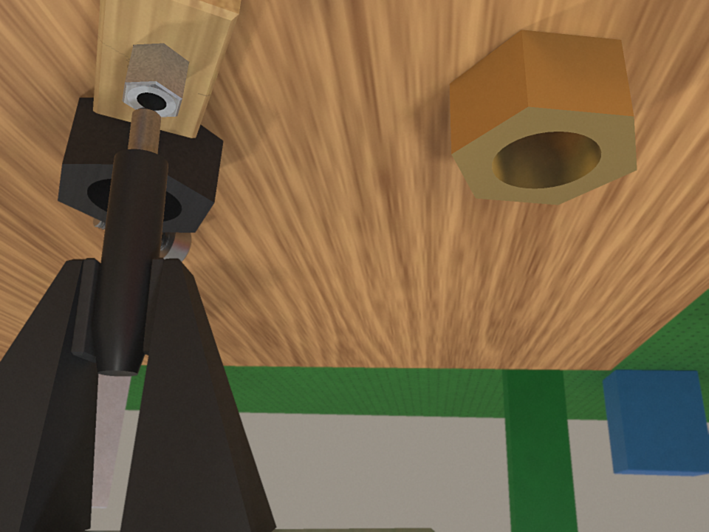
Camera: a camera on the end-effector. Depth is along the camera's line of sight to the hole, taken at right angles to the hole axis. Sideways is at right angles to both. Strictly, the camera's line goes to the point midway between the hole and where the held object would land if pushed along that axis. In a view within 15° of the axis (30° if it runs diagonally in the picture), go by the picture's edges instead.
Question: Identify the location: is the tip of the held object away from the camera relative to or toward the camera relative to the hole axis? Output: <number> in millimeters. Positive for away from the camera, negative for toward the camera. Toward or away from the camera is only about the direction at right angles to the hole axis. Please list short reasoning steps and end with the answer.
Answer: Tip at (147, 112), hole at (151, 101)
Gap along the axis ≈ 2.9 mm
Pushed straight in, it lands at (149, 100)
Its miss has a component of 0.1 px toward the camera
Scale that way ≈ 2.89 px/mm
Offset = 0.1 / 2.89 = 0.0 mm
Answer: 0.0
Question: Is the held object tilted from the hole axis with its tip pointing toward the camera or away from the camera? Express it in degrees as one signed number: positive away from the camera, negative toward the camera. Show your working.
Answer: Tip at (147, 112)
50 mm back along its center line: (119, 363)
If it were straight, that would be at (96, 360)
The difference has a component of 1.9 px away from the camera
At about 1.23 px/mm, that's 1.9 / 1.23 = 1.5 mm
Its back end leans asin(1.5 / 50) = 2° that way, so its tip points toward the camera
Answer: -2
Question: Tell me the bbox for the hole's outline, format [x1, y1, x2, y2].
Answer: [136, 92, 166, 110]
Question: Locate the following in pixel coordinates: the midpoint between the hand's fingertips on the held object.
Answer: (132, 265)
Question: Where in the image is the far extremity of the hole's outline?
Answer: (150, 109)
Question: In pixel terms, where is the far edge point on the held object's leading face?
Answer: (146, 117)
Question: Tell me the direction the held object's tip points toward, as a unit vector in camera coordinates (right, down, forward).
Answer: [-0.02, -0.94, 0.33]
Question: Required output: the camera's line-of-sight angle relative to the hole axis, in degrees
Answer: 55°
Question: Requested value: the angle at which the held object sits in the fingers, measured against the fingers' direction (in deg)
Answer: 1°
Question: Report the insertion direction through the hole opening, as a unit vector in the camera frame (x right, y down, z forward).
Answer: [0.04, -0.92, 0.38]
